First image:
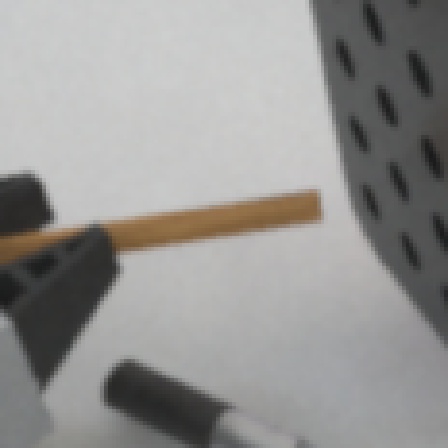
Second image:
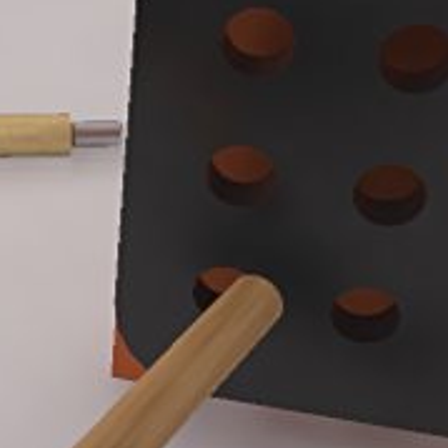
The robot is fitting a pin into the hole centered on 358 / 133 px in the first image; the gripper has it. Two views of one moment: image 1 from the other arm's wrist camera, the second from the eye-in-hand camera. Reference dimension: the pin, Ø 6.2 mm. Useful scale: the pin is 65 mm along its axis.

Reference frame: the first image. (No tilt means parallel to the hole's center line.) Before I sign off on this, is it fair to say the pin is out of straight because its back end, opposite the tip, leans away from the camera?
Yes
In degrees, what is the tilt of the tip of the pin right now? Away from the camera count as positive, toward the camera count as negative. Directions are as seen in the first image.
-18°
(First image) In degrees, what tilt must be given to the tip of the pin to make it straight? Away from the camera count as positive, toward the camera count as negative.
+18°
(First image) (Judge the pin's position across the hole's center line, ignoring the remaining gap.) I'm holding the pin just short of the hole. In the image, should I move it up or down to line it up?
up
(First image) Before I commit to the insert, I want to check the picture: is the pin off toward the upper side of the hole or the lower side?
It's off toward the lower side in the picture.
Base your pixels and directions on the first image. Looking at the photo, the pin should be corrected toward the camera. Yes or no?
Yes
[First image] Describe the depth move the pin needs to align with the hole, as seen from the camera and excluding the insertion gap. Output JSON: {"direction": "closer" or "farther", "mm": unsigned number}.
{"direction": "closer", "mm": 3.0}
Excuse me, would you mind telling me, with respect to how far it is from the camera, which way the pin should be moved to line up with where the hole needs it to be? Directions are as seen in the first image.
Nearer the camera
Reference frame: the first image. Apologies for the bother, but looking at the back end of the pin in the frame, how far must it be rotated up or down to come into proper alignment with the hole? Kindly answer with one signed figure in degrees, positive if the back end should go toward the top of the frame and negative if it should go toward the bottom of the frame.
-13°
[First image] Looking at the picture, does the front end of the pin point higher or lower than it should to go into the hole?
lower
